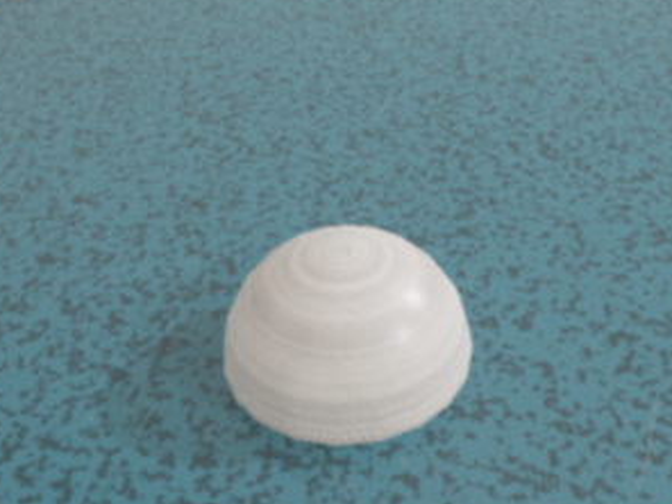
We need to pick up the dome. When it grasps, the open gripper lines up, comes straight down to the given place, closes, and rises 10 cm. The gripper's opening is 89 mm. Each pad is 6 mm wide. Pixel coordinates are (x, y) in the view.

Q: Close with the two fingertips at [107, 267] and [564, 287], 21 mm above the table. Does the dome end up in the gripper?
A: No
